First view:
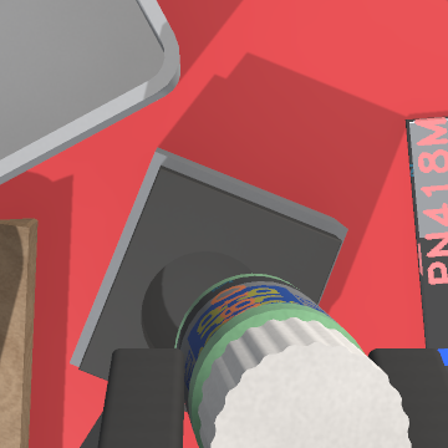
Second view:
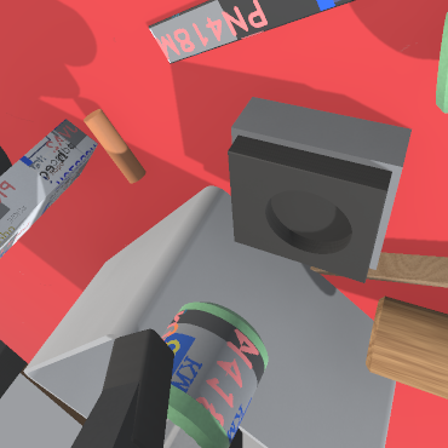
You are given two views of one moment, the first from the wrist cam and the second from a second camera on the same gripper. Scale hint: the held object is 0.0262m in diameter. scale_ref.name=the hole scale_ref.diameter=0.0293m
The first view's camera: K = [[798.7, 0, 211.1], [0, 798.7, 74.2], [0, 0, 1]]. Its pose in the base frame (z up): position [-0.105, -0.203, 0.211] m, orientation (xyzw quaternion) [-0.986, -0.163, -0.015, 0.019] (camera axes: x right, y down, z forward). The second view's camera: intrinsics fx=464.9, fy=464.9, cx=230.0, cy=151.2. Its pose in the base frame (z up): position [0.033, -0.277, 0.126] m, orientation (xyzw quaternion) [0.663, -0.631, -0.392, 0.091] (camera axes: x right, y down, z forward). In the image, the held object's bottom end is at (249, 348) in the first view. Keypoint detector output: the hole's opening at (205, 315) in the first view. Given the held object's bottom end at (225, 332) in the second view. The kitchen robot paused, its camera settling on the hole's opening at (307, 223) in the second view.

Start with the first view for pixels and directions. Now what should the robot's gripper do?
Tilt the held object's back end 6 deg to the left, pivoting on its leading end. Shift the held object 6 mm to the left and 7 mm toward the bottom of the picture. Then guide it straight in.
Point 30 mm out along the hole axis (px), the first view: (209, 358)
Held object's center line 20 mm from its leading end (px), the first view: (274, 388)
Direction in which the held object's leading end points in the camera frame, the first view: [-0.14, 0.05, 0.99]
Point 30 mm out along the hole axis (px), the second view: (276, 299)
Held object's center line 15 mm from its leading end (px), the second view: (196, 383)
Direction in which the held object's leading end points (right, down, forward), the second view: [0.46, -0.53, 0.71]
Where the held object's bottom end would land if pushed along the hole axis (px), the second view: (282, 209)
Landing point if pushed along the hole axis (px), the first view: (232, 286)
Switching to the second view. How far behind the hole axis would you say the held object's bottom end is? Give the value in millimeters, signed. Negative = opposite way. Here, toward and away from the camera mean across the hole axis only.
-1
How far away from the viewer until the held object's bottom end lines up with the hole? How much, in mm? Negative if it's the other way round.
1
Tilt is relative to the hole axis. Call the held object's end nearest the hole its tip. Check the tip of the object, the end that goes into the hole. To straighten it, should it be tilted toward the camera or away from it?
Toward the camera
